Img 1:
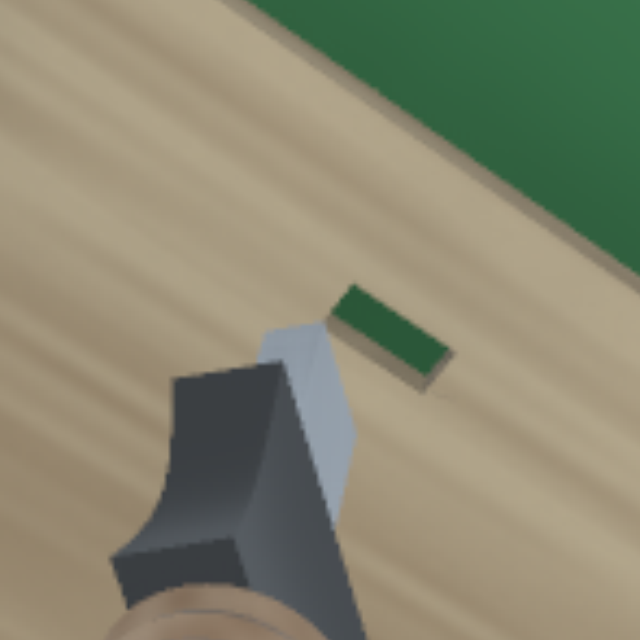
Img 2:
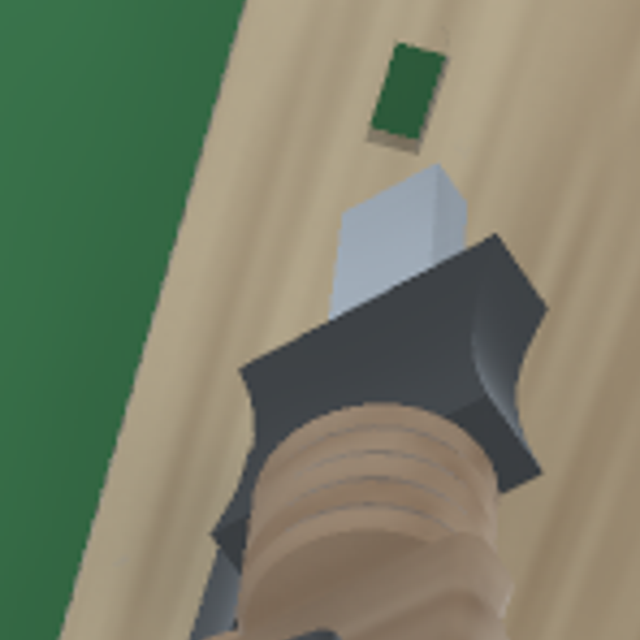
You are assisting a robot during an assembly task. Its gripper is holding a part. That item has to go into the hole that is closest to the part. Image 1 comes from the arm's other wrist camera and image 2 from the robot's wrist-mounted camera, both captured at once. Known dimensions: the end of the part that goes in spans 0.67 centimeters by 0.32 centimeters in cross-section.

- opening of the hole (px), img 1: (388, 339)
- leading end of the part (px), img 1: (312, 380)
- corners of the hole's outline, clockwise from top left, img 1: (353, 282), (457, 352), (422, 394), (319, 326)
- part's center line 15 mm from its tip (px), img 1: (276, 520)
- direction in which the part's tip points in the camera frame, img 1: [-0.01, -0.58, 0.82]
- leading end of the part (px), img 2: (405, 206)
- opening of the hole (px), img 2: (407, 99)
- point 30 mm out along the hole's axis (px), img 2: (412, 353)
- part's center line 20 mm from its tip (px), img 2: (387, 383)
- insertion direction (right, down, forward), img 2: [0.03, -0.54, 0.84]
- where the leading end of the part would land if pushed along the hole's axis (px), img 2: (403, 150)
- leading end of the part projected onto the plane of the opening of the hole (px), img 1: (329, 315)
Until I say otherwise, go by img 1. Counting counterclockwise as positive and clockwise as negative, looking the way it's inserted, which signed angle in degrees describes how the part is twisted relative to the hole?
-42°
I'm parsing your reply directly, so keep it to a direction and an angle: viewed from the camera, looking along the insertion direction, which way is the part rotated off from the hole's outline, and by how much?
clockwise 42°
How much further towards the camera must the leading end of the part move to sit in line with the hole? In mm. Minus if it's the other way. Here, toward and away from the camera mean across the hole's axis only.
-0.5
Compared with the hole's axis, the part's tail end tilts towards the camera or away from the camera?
towards
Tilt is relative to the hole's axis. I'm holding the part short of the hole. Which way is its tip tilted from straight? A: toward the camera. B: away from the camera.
B
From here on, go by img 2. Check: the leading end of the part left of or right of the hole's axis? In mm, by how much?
left, 0.3 mm
